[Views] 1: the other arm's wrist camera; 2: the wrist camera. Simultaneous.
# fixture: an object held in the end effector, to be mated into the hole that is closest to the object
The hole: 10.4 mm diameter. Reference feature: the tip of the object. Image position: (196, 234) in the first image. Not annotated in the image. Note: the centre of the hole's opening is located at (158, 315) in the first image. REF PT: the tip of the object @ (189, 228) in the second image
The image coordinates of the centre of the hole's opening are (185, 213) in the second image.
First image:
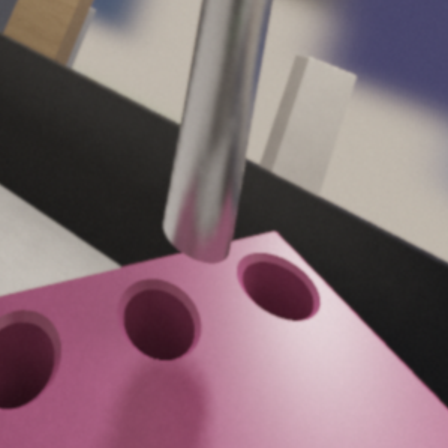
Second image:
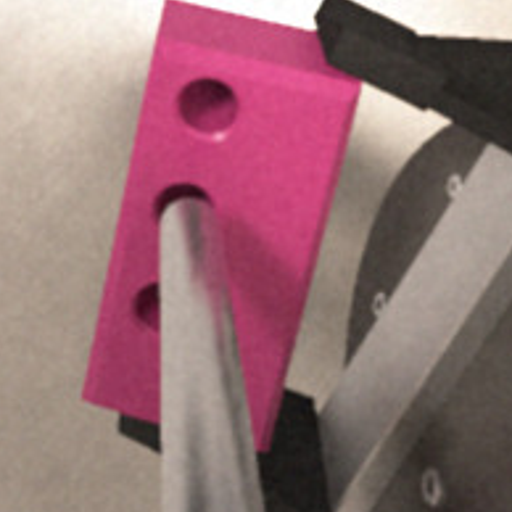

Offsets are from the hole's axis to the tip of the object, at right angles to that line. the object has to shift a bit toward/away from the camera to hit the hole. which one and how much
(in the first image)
toward, 2.7 mm
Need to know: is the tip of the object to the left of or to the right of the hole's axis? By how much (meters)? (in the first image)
right, 0.0056 m
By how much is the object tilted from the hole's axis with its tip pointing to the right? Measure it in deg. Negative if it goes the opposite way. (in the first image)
-10
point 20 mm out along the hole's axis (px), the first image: (157, 178)
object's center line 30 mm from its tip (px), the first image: (229, 39)
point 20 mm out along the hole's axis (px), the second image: (178, 311)
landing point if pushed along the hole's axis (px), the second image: (192, 182)
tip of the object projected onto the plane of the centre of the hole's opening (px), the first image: (196, 306)
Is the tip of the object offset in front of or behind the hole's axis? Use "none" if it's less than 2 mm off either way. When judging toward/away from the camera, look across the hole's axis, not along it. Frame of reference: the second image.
in front
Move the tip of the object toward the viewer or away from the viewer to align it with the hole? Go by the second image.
away
